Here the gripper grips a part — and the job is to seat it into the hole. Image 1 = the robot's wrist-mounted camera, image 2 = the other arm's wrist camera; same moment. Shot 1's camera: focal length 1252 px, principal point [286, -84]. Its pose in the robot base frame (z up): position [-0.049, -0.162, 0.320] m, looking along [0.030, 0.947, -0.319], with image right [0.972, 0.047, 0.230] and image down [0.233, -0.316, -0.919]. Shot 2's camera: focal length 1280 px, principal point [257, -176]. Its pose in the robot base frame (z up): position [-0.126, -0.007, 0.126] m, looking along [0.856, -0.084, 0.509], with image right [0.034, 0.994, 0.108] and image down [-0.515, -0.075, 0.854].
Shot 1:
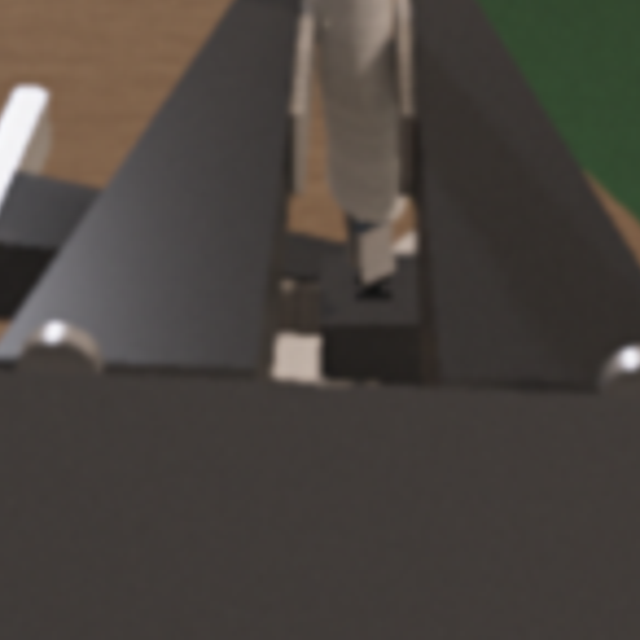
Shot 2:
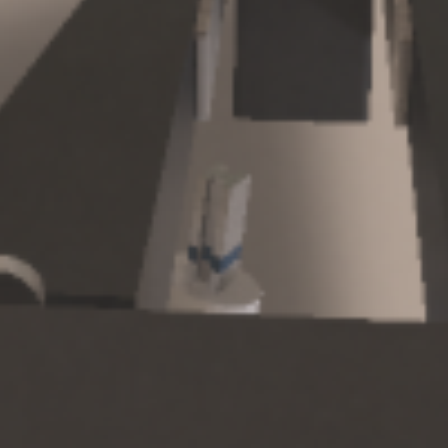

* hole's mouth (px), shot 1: [372, 287]
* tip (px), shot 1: [371, 267]
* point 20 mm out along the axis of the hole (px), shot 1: [365, 165]
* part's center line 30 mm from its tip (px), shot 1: [357, 78]
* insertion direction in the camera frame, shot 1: [0.08, 0.91, 0.41]
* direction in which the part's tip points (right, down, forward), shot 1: [0.09, 0.86, 0.51]
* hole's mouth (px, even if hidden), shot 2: [302, 91]
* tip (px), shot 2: [224, 175]
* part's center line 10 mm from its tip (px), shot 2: [214, 254]
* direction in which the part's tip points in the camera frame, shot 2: [0.12, -0.96, -0.24]
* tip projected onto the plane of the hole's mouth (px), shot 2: [225, 88]
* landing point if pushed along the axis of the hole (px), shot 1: [374, 331]
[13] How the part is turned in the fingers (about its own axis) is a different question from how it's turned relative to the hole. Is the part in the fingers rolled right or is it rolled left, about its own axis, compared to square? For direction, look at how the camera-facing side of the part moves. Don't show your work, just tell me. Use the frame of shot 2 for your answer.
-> left
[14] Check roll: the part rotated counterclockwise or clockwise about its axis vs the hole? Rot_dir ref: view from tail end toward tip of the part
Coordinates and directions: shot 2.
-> counterclockwise
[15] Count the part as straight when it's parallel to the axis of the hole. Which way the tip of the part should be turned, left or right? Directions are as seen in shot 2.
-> It should be turned to the left.
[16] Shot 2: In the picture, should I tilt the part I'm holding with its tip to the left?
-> Yes
